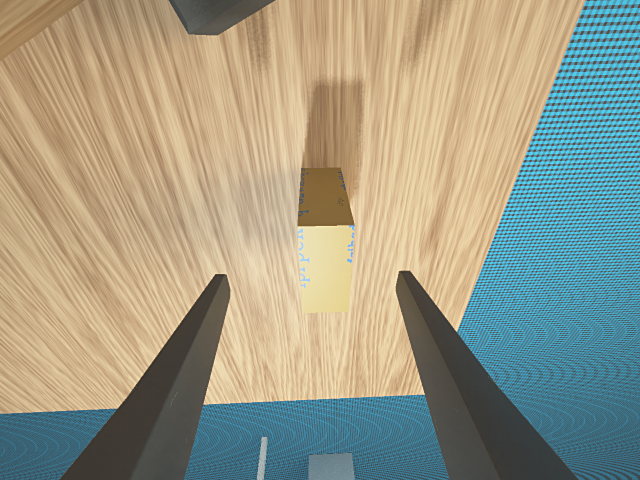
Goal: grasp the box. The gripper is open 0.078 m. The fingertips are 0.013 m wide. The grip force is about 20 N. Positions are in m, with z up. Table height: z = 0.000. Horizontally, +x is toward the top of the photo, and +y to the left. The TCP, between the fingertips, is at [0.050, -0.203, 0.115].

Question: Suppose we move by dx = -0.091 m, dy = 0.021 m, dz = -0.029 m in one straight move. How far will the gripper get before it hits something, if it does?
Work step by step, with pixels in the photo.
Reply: Path of the gripper's tip: [313, 281] to [286, 346]
Height above the table: 0.115 m to 0.086 m
Nothing is in the way.
Answer: All the way
